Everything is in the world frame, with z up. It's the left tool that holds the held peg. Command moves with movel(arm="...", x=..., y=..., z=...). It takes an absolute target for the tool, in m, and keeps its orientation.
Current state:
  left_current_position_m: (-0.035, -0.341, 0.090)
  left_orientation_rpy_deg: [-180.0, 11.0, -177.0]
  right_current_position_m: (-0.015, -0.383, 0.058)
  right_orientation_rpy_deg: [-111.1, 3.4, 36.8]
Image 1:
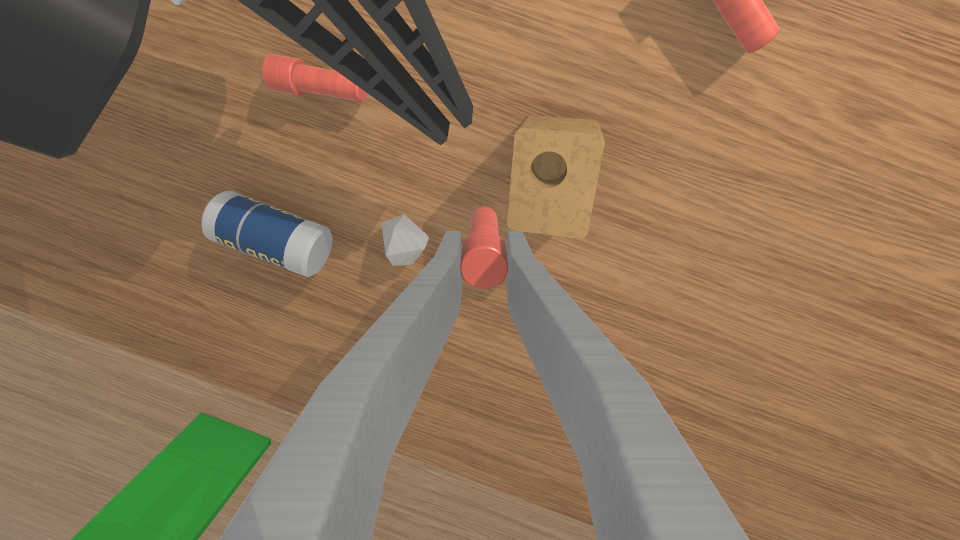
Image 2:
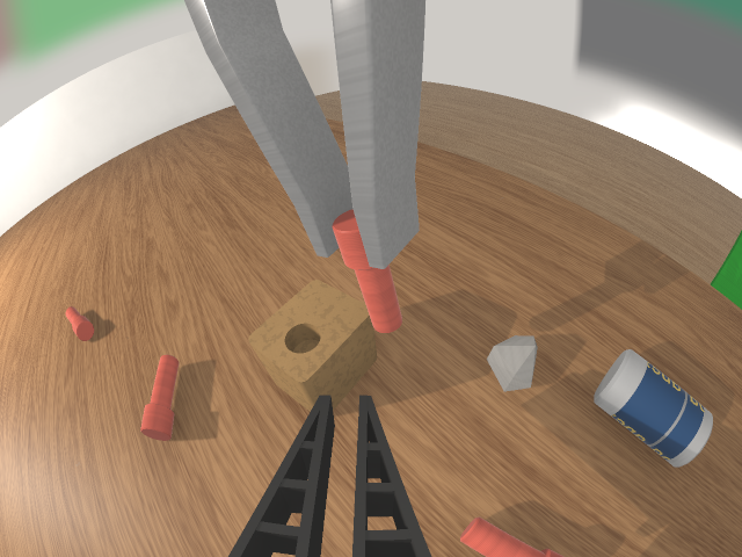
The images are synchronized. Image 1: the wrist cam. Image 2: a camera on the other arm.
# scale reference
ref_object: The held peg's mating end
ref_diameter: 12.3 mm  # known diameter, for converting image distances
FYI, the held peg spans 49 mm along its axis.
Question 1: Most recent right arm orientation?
[-111.1, 3.4, 36.8]

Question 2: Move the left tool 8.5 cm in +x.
movel(arm="left", x=0.050, y=-0.341, z=0.090)
